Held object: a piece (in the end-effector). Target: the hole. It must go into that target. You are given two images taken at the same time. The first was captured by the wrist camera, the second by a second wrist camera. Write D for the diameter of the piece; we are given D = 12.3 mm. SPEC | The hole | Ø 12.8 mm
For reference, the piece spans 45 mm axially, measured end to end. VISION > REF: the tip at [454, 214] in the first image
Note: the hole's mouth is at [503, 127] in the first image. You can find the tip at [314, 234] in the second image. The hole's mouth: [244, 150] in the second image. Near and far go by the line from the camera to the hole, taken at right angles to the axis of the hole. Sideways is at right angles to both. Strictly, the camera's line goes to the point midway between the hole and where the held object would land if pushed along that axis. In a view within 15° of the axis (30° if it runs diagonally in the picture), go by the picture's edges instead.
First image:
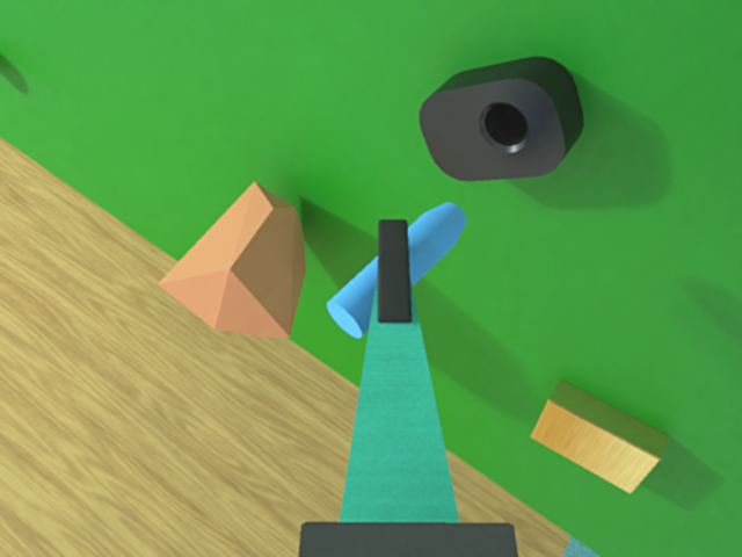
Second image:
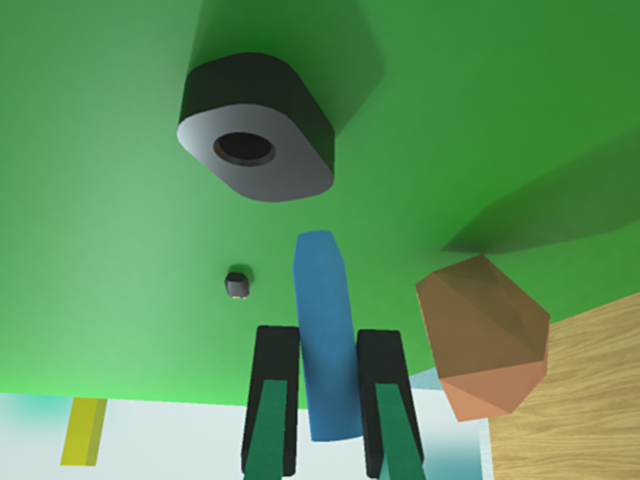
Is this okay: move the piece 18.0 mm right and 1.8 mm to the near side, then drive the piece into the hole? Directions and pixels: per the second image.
No. That move goes the wrong way. Swing the piece's back end 9 degrees left and 9 degrees to the near side, pivoting on its tip. Shift the piece 18.0 mm left and 1.8 mm to the near side. Then push it straight in.
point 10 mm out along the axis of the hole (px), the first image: [487, 145]
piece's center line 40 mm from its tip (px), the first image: [358, 306]
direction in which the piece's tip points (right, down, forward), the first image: [0.67, -0.63, 0.38]
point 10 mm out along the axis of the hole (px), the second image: [241, 186]
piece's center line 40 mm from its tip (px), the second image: [336, 411]
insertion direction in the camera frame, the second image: [0.02, -0.92, 0.40]
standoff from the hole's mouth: 20.7 mm
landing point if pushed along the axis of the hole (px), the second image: [317, 159]
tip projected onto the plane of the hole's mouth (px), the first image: [487, 176]
